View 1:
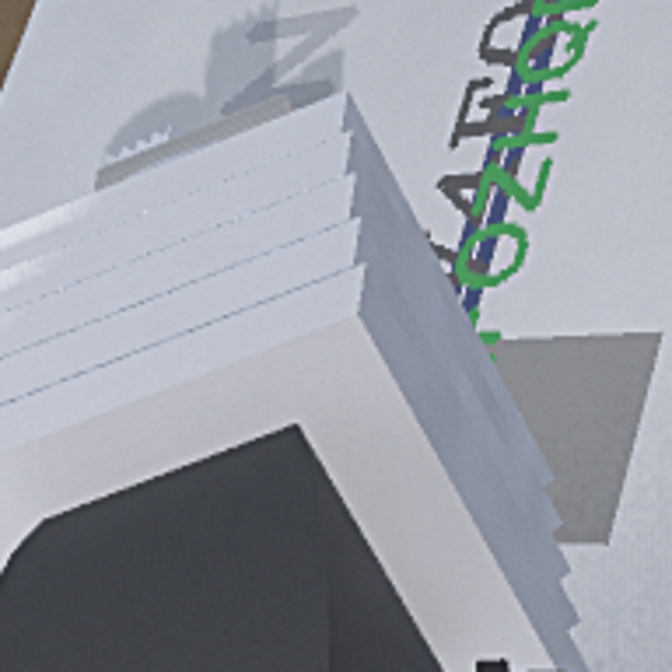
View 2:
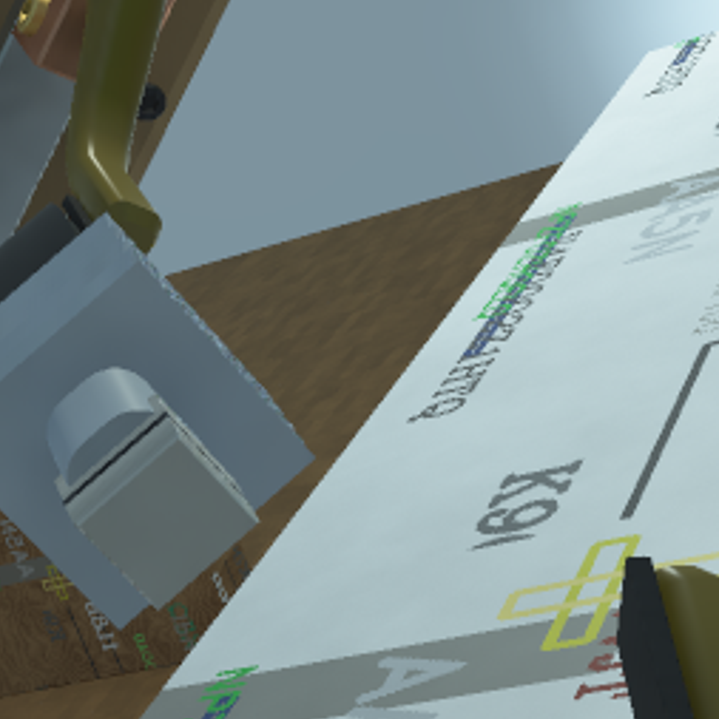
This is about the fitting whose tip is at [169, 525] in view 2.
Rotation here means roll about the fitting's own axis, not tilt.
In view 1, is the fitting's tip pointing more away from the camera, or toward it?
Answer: Away
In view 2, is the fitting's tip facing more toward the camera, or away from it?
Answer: Toward
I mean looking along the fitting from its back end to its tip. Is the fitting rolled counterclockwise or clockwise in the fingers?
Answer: Counterclockwise
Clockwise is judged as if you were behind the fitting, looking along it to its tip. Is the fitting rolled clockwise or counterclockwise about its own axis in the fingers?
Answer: Counterclockwise
